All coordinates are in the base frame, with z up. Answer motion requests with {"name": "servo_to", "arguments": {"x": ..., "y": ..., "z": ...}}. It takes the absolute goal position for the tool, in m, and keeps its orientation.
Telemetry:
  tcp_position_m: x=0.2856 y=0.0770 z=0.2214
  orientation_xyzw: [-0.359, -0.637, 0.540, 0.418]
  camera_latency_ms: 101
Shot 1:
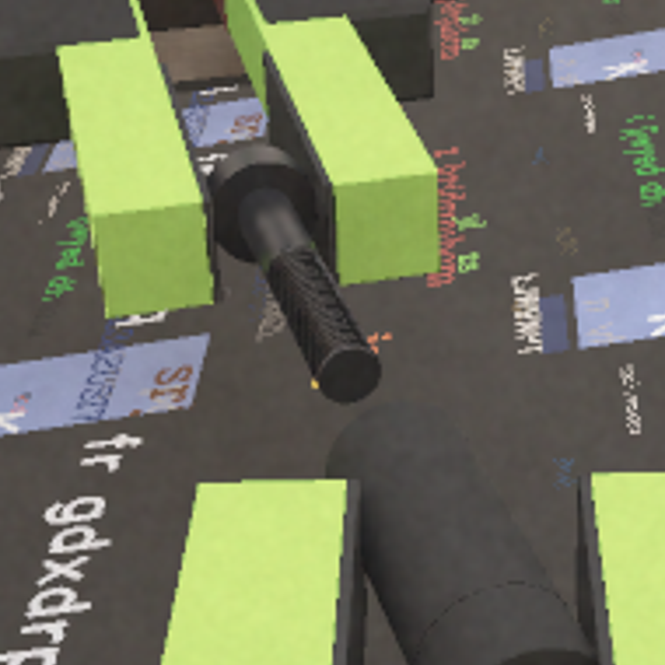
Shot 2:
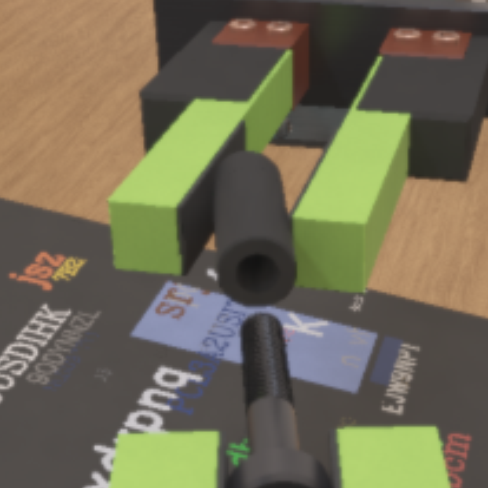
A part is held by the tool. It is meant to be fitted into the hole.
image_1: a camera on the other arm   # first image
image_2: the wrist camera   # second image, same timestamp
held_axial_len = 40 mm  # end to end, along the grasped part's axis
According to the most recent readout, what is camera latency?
101 ms
